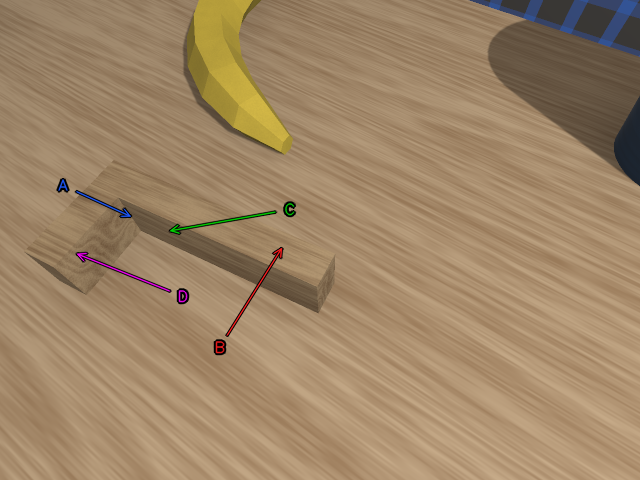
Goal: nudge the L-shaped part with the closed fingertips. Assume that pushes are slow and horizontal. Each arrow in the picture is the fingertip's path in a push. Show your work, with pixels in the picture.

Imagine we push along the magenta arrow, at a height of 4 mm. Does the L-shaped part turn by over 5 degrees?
Center of mass: [181, 235]
Path: [169, 291] to [77, 254]
Looking along the push, its line passes 23 mm left of the center of mass.
Pushing on the left turns it clockwise.
Answer: Yes
